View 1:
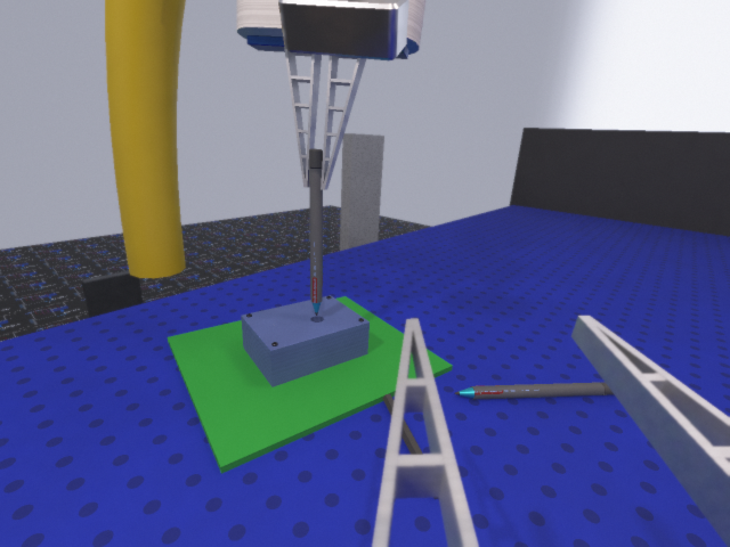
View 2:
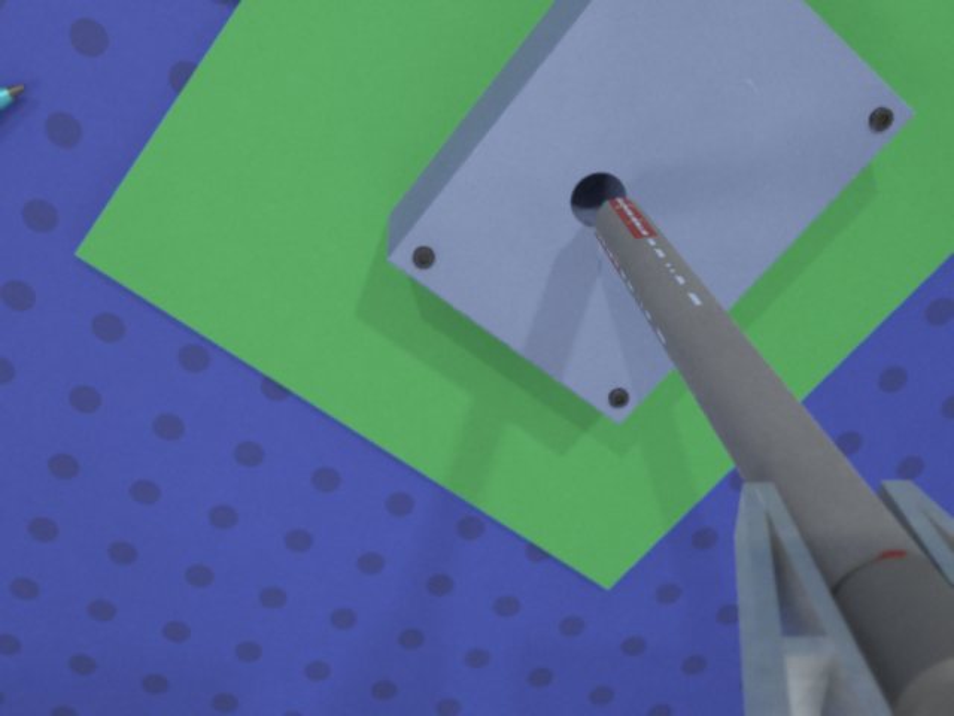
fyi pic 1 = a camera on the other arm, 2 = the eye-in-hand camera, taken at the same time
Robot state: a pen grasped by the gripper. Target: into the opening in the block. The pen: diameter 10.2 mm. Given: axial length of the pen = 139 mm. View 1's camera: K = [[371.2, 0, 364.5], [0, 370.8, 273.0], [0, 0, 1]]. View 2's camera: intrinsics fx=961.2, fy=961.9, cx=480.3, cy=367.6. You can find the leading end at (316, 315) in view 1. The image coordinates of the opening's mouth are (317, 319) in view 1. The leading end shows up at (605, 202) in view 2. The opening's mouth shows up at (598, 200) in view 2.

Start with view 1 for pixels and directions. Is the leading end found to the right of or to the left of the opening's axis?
left
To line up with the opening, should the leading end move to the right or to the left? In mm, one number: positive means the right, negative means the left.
0.8
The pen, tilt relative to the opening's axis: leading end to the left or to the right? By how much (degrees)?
right, 0.5 degrees
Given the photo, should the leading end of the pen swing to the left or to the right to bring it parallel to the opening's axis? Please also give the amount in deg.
left, 0.5 degrees
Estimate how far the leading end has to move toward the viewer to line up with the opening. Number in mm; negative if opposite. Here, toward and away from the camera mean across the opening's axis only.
-0.3
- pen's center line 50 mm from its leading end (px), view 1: (316, 261)
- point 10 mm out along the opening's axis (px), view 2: (607, 214)
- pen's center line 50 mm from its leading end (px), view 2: (667, 291)
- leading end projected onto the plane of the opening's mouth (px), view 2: (601, 197)
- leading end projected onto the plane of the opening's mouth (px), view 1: (316, 319)
